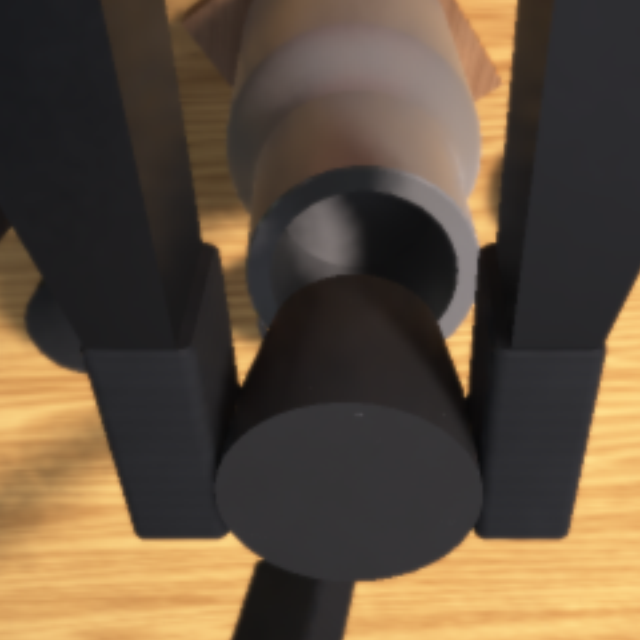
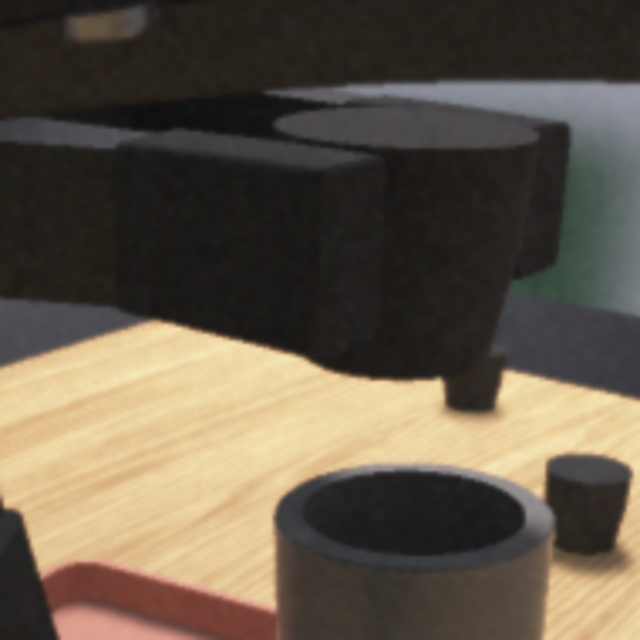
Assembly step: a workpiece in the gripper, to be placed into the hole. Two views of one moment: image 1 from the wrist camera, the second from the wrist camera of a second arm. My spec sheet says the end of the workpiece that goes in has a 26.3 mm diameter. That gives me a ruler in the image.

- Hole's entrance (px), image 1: [364, 278]
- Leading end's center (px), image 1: [355, 346]
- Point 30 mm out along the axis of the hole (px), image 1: [374, 412]
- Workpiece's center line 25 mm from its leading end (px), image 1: [349, 497]
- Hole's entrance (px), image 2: [414, 509]
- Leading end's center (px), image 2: [393, 347]
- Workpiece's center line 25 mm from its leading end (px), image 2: [406, 130]
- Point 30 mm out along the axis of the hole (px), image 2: [425, 261]
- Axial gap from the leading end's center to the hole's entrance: 19.9 mm
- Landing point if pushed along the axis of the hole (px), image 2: [388, 509]
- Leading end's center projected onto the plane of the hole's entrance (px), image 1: [350, 263]
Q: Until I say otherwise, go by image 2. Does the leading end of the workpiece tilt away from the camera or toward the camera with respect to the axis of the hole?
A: Away
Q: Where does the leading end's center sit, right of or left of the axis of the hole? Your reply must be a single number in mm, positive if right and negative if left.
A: -3.0
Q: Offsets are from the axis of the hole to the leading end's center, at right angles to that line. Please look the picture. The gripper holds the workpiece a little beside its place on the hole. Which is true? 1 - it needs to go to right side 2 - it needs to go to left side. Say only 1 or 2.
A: 1
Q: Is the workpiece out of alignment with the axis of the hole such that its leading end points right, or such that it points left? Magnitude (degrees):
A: Left, 1°
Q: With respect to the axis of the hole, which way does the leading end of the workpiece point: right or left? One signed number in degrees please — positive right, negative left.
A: -1
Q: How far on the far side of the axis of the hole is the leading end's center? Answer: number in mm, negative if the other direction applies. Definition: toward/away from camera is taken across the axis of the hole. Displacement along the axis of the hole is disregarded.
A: -0.2
